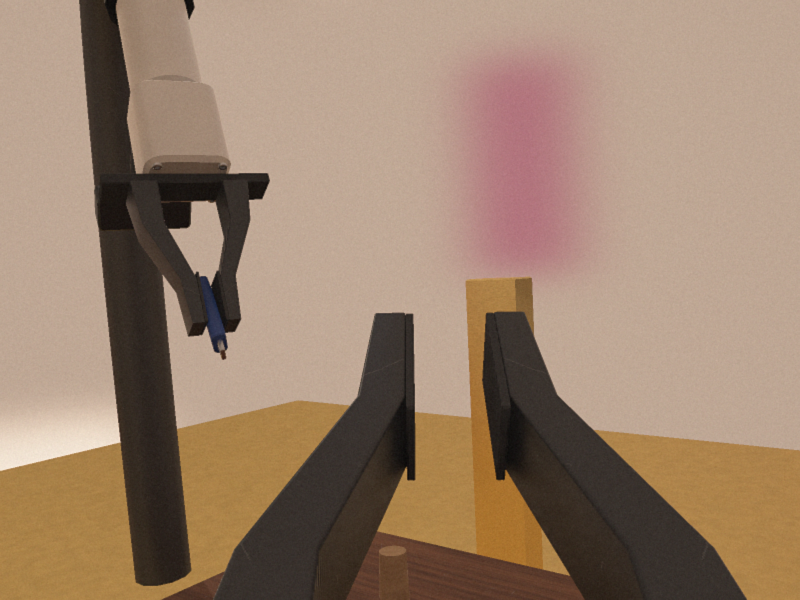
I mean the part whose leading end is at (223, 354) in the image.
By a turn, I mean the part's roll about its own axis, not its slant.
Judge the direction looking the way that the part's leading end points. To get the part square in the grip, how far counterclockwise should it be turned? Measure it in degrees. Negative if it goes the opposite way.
13

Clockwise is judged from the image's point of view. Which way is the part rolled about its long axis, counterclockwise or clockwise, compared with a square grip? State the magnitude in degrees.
counterclockwise, 13°
